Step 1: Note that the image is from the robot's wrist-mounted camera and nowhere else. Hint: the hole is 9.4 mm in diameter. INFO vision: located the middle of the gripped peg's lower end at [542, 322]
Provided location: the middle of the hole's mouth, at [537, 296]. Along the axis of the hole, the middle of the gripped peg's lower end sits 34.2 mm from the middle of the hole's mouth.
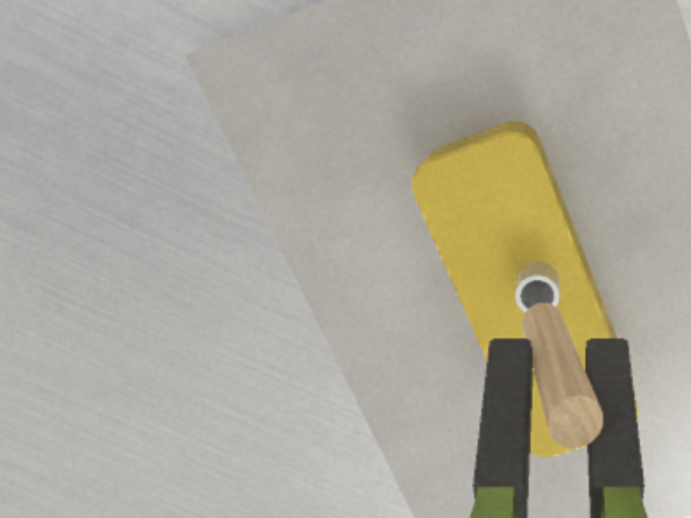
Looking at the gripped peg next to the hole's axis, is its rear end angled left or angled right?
Right

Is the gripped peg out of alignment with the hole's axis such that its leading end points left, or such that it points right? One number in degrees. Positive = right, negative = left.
-9

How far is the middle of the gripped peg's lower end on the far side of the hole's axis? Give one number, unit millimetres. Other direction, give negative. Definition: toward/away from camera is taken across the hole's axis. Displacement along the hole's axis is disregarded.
-11.0

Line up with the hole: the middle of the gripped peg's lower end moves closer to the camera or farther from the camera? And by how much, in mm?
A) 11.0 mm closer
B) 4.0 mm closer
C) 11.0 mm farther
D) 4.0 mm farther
C

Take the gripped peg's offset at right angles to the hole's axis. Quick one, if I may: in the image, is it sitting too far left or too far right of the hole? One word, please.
right

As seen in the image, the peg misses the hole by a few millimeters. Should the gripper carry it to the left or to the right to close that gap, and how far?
To the left, 1.5 mm

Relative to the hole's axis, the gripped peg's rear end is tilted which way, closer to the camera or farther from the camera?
Closer

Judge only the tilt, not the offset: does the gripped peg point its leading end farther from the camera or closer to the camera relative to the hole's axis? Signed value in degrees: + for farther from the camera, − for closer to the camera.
+5

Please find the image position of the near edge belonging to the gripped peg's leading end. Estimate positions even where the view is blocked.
[543, 302]

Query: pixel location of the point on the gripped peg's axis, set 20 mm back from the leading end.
[558, 369]

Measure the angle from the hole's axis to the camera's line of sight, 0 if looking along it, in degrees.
27

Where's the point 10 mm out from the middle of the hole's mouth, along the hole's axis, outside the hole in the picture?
[536, 313]

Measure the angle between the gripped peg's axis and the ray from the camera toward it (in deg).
26

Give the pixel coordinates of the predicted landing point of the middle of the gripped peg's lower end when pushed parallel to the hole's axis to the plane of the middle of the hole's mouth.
[545, 258]

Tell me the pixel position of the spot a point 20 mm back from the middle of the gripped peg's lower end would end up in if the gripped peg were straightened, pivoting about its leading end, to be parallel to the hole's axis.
[539, 377]

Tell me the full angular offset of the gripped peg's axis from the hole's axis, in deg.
11
